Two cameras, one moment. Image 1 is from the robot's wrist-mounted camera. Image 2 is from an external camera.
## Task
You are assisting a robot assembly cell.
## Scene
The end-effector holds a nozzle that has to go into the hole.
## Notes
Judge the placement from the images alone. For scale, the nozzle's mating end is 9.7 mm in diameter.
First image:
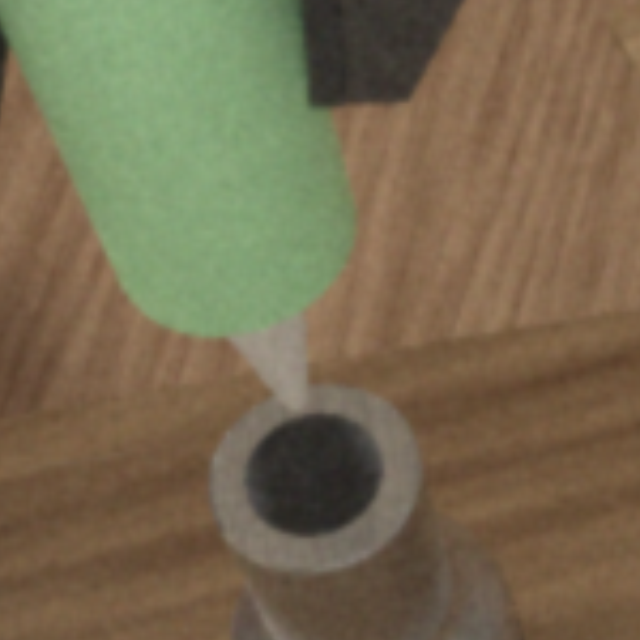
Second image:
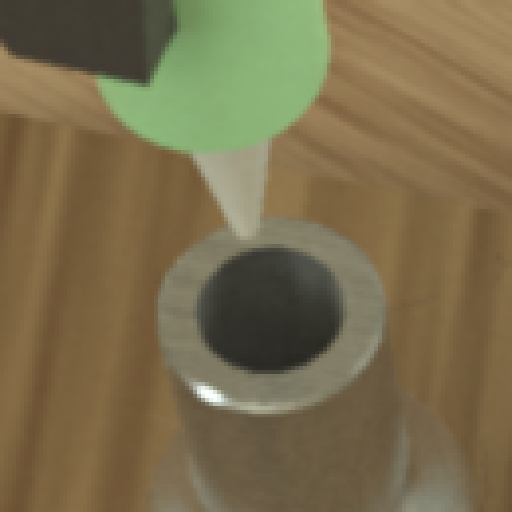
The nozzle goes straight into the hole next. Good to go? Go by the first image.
Yes. It's lined up and straight, so slide it straight in.
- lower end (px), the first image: (295, 399)
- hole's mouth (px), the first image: (313, 473)
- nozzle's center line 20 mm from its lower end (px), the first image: (243, 256)
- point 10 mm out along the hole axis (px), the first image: (291, 414)
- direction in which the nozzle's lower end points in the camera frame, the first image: [0.12, 0.40, 0.91]
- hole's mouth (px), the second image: (270, 310)
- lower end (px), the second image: (246, 228)
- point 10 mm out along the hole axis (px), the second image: (256, 240)
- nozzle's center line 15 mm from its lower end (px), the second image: (224, 116)
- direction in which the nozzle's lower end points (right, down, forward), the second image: [-0.01, 0.37, 0.93]
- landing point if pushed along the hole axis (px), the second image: (261, 302)
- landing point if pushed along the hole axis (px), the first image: (318, 463)
